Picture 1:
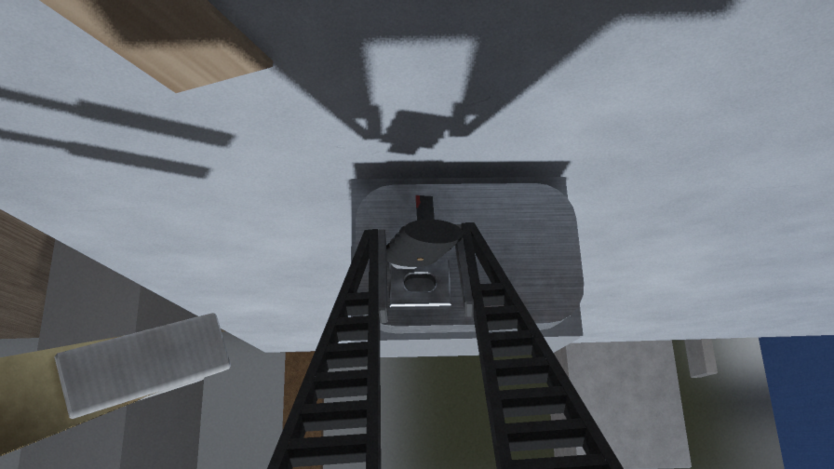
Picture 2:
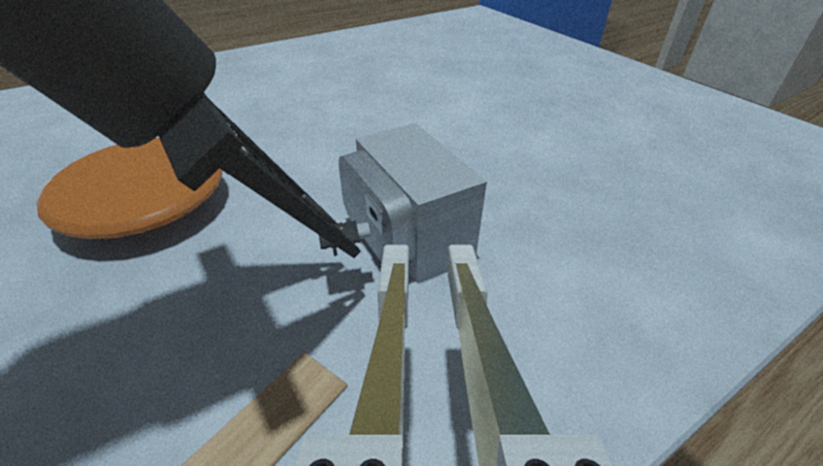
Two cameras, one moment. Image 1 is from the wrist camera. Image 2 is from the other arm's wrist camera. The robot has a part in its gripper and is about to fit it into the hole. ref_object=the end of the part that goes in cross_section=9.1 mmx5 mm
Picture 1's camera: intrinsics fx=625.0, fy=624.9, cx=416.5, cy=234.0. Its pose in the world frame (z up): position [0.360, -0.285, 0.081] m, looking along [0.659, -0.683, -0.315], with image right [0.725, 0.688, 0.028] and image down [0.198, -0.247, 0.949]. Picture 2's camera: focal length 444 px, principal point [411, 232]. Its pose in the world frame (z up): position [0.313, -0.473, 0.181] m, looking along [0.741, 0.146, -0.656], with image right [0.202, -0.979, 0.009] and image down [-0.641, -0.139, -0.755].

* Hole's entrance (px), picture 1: [419, 282]
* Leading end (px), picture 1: [404, 261]
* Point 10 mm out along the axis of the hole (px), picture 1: [421, 274]
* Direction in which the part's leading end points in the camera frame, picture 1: [-0.32, 0.34, 0.89]
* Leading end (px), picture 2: [369, 229]
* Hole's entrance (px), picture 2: [373, 213]
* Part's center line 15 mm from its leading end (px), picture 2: [340, 234]
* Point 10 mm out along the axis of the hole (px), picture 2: [355, 219]
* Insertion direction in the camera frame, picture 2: [0.87, -0.32, 0.38]
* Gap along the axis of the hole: 4.9 mm
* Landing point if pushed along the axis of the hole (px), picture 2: [377, 226]
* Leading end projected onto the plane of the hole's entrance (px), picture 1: [404, 265]
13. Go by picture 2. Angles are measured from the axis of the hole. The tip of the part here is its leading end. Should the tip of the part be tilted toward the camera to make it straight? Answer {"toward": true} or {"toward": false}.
{"toward": false}
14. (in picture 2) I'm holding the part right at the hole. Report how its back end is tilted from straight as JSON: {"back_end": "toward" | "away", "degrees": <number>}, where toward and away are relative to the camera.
{"back_end": "away", "degrees": 13.5}
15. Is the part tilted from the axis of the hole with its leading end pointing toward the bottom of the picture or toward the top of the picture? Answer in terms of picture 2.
Down
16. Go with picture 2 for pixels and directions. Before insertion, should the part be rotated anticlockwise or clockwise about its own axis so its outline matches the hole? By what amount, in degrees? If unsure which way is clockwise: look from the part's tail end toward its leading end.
1.8 degrees clockwise
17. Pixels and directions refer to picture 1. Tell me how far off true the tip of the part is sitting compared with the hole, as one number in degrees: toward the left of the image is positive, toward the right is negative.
16.2°
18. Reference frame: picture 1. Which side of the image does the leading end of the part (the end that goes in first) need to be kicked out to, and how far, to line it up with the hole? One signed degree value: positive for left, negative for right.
-16.2°
